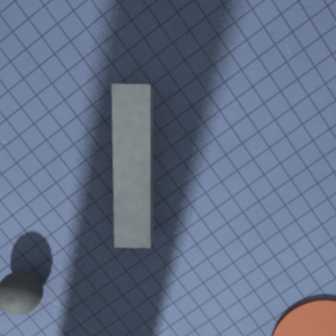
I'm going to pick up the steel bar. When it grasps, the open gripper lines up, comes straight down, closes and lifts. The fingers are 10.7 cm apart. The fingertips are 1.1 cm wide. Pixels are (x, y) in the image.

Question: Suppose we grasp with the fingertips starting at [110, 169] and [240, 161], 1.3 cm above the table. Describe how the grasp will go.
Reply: It's held firmly, and lifts cleanly.
